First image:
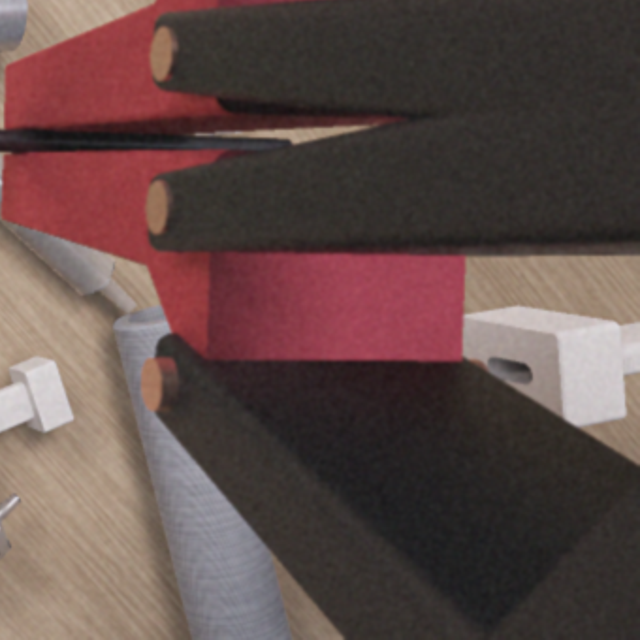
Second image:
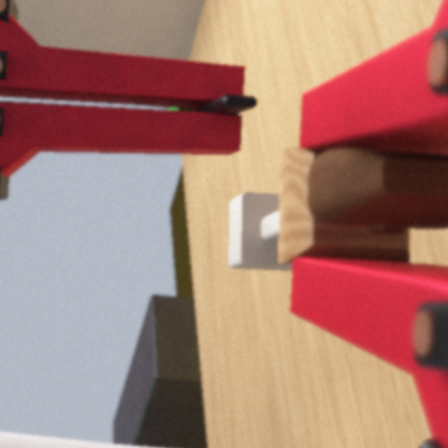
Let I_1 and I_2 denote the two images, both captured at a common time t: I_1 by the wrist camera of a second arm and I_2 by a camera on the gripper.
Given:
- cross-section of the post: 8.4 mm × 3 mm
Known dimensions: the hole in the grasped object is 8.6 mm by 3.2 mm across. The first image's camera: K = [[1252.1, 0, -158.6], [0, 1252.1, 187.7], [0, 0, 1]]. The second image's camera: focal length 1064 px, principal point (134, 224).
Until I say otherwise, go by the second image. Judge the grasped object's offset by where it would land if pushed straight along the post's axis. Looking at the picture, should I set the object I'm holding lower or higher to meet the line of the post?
higher
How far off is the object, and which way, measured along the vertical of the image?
30.6 mm toward the bottom
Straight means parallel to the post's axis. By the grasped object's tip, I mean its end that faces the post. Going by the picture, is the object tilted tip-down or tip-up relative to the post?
tip-down
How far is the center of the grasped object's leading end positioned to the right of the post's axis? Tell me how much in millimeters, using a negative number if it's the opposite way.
-1.9
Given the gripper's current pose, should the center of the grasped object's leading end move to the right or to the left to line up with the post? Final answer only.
right
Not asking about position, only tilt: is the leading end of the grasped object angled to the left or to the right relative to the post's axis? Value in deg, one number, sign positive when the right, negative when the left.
-0.5
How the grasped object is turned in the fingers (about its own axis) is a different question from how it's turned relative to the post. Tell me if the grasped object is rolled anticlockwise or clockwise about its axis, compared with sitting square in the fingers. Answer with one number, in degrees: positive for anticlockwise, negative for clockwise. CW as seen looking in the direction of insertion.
0.3
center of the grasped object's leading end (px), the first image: (509, 370)
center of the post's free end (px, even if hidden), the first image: (279, 149)
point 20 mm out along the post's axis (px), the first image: (406, 153)
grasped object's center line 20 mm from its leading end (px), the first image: (623, 349)
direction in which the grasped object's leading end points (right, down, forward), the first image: [-0.96, 0.12, -0.24]
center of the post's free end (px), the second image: (240, 101)
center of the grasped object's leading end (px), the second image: (276, 236)
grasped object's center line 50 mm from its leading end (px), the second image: (365, 199)
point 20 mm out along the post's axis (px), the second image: (262, 91)
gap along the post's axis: 38.1 mm
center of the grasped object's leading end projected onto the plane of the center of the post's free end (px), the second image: (232, 231)
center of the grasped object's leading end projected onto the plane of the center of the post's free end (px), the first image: (273, 374)
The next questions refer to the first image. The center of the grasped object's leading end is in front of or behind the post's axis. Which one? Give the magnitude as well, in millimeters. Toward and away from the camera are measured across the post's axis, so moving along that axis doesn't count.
behind, 2.2 mm
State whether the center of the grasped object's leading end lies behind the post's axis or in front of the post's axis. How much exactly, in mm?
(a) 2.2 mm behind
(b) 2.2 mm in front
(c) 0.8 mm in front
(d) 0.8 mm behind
a
